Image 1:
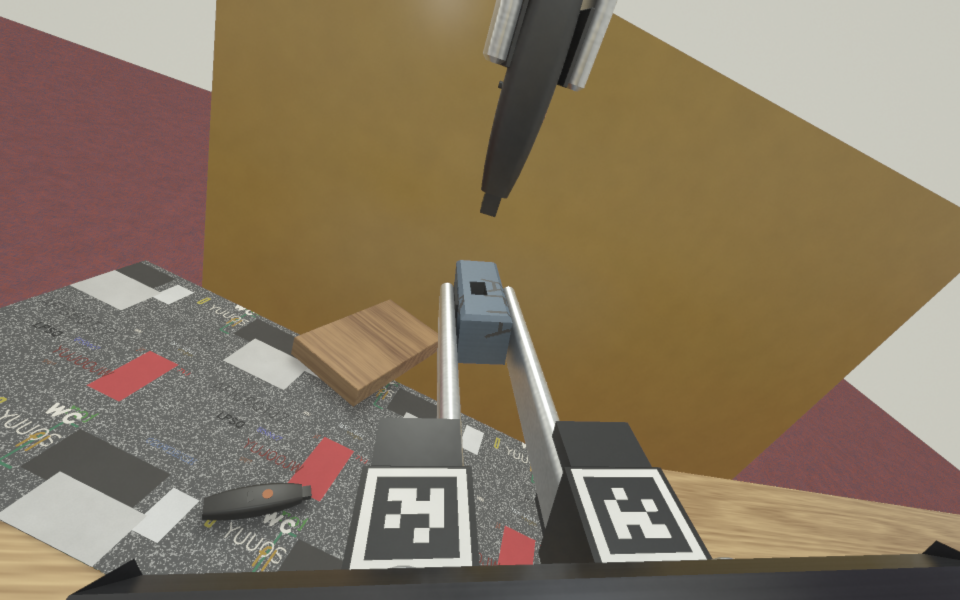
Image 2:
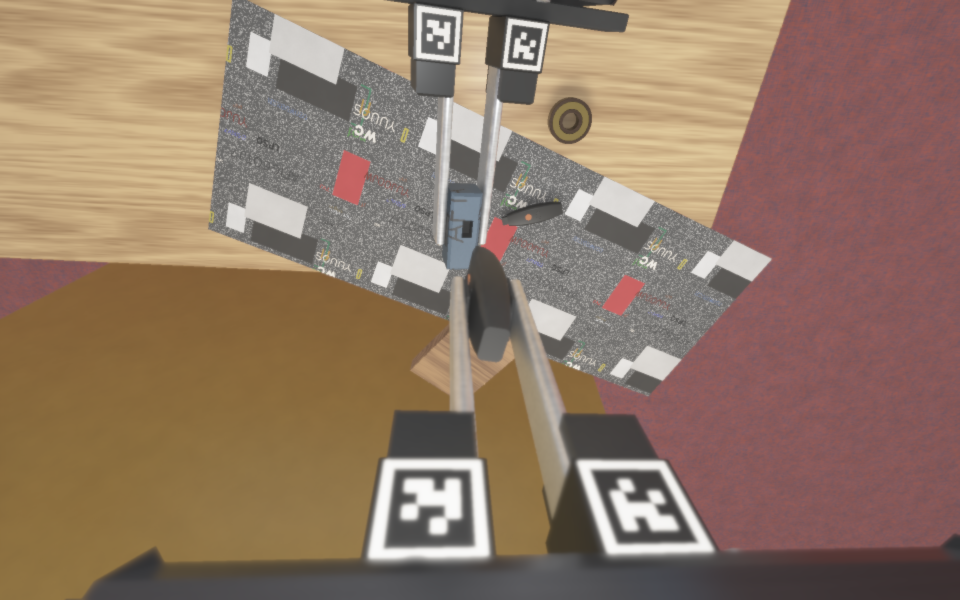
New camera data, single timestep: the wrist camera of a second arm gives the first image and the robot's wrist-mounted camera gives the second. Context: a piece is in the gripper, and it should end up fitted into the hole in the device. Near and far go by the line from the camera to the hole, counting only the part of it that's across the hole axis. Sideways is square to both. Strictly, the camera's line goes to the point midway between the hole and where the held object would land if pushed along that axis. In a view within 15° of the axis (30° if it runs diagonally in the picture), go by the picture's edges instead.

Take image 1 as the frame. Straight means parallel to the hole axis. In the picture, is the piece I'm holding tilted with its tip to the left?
Yes

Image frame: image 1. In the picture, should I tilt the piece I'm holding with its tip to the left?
No

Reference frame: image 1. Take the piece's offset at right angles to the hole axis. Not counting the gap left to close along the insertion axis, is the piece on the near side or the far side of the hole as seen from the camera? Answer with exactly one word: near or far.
far

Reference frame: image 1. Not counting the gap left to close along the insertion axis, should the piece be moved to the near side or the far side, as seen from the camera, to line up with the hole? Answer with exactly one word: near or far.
near
